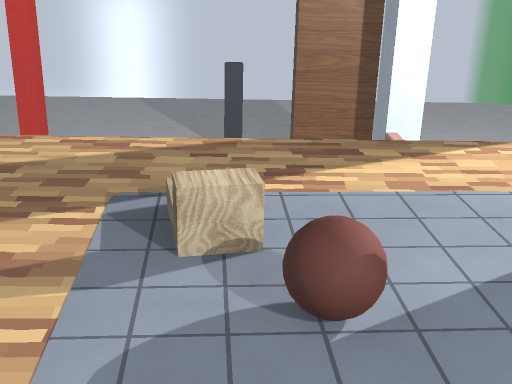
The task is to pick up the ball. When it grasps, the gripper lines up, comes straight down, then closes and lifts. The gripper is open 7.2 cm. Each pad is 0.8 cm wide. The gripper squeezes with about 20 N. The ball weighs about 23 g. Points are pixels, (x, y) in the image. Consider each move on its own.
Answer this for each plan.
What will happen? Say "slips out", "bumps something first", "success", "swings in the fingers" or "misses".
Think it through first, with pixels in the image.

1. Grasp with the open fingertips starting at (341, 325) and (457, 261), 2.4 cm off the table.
Way in: clear.
Between the pads: nothing. They close 0.8 cm to the side of it.
Answer: misses

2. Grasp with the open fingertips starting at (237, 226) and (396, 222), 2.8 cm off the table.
Way in: clear.
Between the pads: nothing. They close 0.4 cm to the side of it.
Answer: misses
